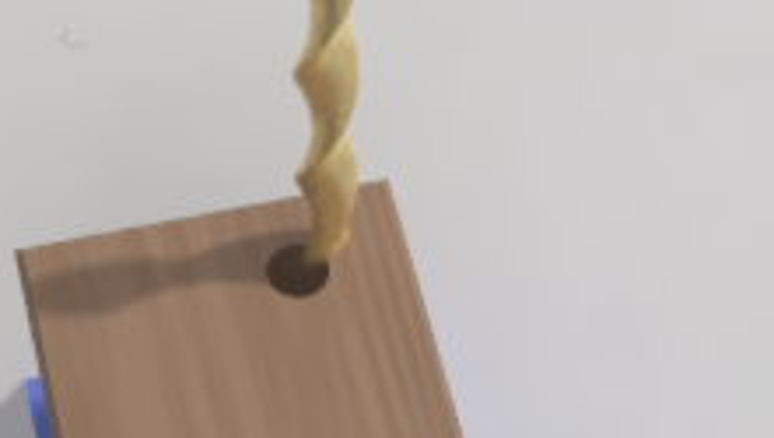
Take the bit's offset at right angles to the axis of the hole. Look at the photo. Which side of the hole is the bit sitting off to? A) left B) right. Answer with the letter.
B

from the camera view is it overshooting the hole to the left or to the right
to the right

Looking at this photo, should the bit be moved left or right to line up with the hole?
It should be moved left.

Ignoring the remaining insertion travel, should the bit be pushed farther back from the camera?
No.

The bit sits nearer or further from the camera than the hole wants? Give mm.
Further, 2.1 mm.

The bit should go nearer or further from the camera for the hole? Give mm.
Nearer, 2.1 mm.
